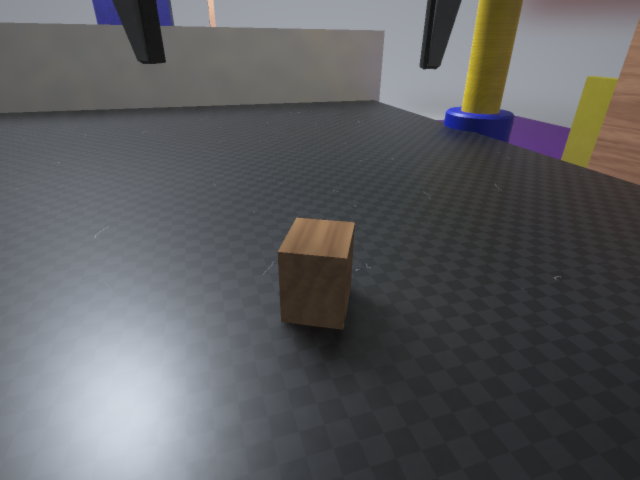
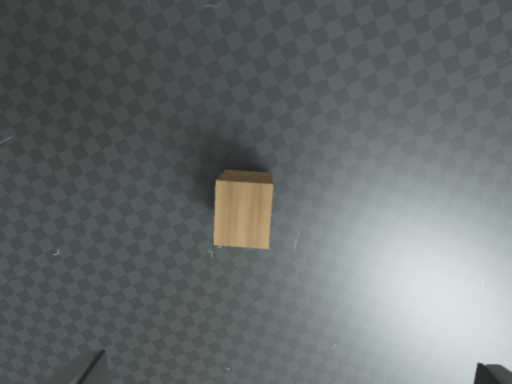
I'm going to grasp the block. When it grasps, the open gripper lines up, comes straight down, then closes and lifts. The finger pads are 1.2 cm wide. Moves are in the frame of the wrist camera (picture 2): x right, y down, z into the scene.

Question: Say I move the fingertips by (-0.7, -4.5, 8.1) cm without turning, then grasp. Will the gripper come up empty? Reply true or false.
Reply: false
